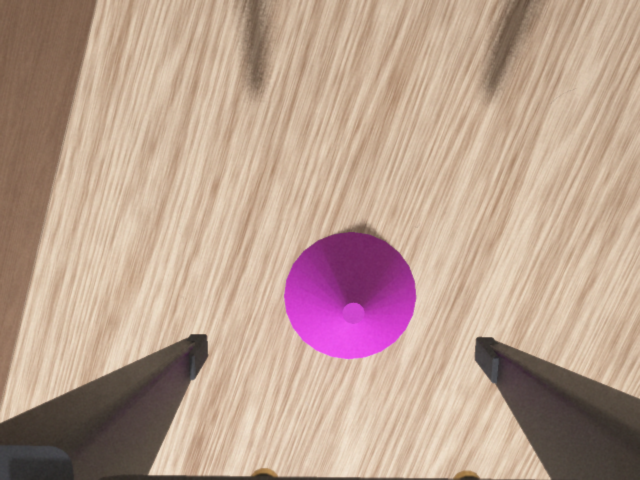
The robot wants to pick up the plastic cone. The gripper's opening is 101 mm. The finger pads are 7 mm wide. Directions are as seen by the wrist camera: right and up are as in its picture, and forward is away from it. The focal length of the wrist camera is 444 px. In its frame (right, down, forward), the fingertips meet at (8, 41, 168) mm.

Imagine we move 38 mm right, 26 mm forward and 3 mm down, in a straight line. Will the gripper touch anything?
No.

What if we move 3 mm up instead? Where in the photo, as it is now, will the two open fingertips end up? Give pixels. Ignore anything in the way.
(208, 336) and (474, 339)

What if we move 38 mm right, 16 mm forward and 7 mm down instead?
(308, 354) and (552, 357)

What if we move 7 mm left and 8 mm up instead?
(188, 325) and (454, 327)

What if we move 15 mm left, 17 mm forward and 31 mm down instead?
(183, 410) and (425, 412)

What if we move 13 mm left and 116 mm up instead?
(175, 41) and (441, 43)

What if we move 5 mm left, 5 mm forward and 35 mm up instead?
(199, 252) and (458, 254)

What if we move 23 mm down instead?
(209, 407) and (475, 410)
